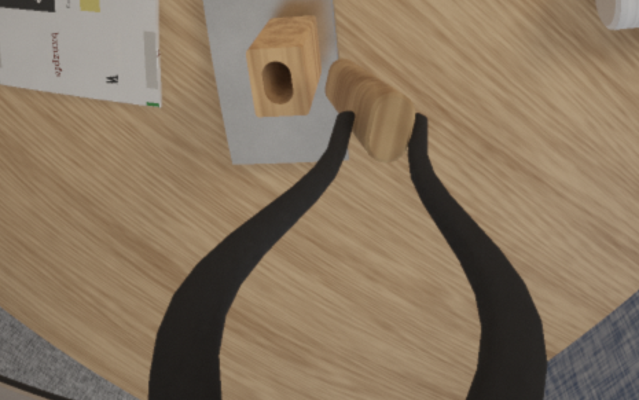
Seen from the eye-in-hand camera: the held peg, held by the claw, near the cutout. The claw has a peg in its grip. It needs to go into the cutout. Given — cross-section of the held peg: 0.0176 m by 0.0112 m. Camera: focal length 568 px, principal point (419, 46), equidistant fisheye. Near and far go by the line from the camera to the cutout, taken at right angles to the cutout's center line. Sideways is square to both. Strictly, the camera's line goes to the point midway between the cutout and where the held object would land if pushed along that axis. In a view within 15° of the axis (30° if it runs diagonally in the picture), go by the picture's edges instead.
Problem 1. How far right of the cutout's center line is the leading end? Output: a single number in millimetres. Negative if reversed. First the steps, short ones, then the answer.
Leading end at (340, 81), cutout at (277, 83)
Gap along the axis ≈ 2.6 mm
Pushed straight in, it lands at (341, 78)
Its miss has a component of 58.8 px right
Scale that way ≈ 2.59 px/mm
Offset = 58.8 / 2.59 = 22.7 mm
So: 22.7
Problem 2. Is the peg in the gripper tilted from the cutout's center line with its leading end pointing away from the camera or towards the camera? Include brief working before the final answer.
Leading end at (340, 81)
50 mm back along its center line: (365, 104)
If it were straight, that would be at (327, 144)
The difference has a component of 45.3 px towards the camera
At about 3.03 px/mm, that's 45.3 / 3.03 = 15.0 mm
Its rear end leans asin(15.0 / 50) = 17° that way, so its leading end points away from the camera
So: Away
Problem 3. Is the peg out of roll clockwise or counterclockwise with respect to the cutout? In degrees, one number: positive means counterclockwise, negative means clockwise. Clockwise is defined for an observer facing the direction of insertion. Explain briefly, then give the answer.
Across its leading end, its midline runs from (336, 100) to (345, 61)
Matched to the cutout, that would run from (343, 101) to (338, 60)
So it's rolled about 19° clockwise
So: -19
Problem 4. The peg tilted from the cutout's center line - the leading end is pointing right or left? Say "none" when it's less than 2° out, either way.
Left
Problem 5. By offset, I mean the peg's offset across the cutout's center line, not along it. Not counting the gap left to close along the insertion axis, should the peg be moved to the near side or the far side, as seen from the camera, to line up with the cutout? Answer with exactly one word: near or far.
far
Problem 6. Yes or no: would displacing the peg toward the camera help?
No
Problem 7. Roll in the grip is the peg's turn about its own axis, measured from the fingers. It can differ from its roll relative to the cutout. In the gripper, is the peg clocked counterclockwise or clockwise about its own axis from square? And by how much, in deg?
Clockwise, 12°
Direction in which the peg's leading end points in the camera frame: [-0.28, -0.08, 0.96]
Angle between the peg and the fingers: 25°
